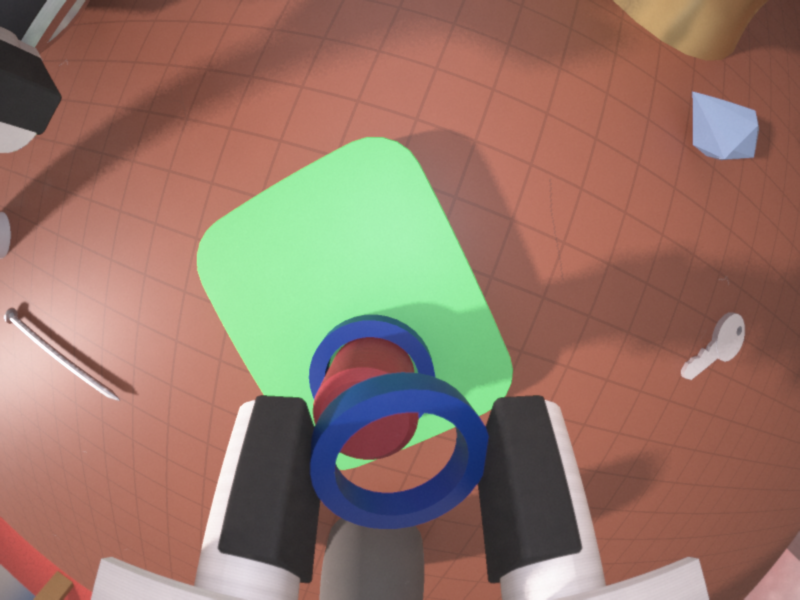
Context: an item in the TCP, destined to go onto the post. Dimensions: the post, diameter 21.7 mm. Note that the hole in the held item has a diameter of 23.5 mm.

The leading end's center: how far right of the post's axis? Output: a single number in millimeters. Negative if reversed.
6.6
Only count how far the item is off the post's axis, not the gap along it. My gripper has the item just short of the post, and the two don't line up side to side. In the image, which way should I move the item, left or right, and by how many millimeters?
Left, 6.6 mm
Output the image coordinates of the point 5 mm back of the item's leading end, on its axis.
[401, 463]
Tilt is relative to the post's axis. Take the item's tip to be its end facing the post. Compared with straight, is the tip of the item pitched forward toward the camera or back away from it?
The tip is pitched forward toward the camera.
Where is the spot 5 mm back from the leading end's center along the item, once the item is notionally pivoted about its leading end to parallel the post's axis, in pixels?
[396, 462]
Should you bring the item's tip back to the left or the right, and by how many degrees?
The right, 12°
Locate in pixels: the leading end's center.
[396, 447]
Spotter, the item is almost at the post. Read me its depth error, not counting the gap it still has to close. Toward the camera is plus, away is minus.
-1.8 mm
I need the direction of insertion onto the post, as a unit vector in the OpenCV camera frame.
[0.00, -0.18, 0.98]
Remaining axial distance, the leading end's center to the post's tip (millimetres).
5.4 mm
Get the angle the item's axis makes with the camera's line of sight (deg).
38°
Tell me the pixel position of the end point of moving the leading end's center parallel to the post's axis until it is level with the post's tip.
[396, 432]
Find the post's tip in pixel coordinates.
[364, 421]
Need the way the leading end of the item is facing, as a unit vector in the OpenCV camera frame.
[-0.19, -0.24, 0.95]
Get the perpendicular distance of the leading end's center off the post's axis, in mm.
6.8 mm
